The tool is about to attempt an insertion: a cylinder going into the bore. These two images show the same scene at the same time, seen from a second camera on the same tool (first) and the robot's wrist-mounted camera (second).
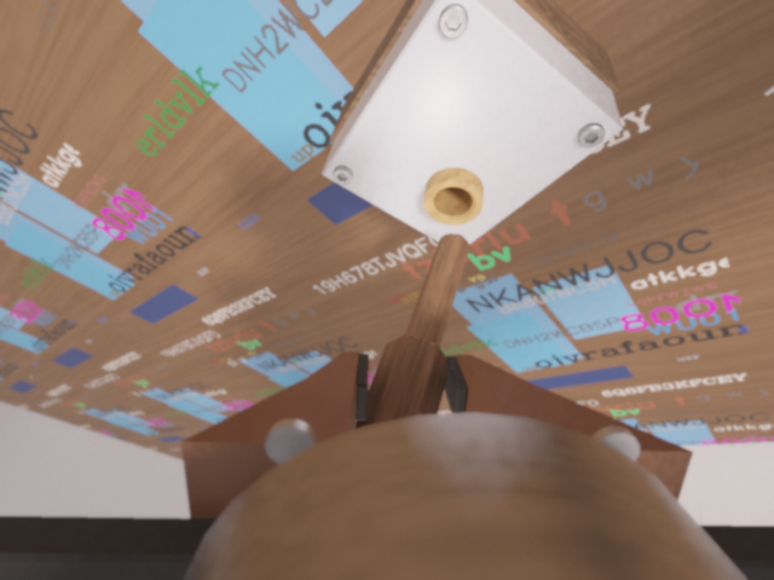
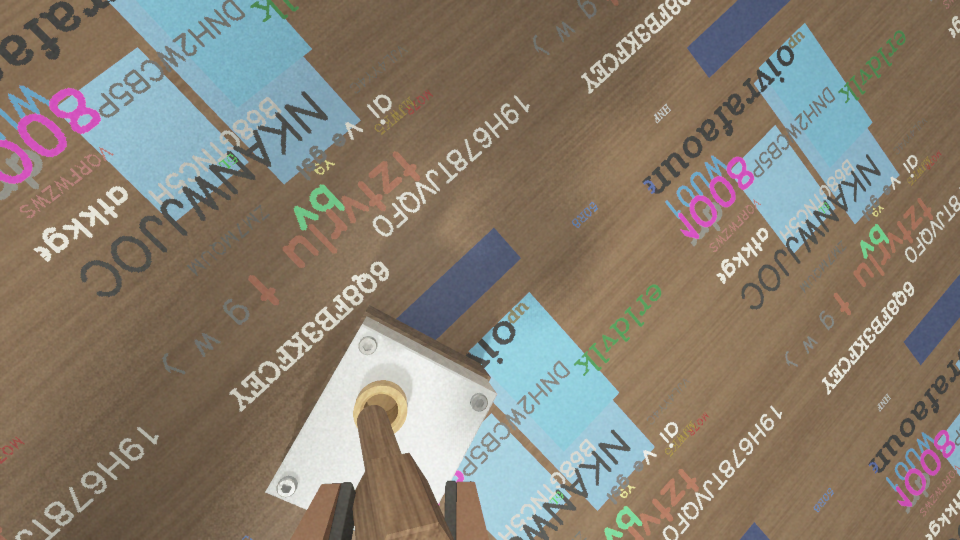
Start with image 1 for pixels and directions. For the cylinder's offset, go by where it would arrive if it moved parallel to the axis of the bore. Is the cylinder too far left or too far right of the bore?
right
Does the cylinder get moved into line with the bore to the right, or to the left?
left
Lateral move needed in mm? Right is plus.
-1.7 mm
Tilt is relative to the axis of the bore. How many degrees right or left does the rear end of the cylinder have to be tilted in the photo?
10° right.
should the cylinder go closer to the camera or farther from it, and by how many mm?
closer to the camera, 3.4 mm
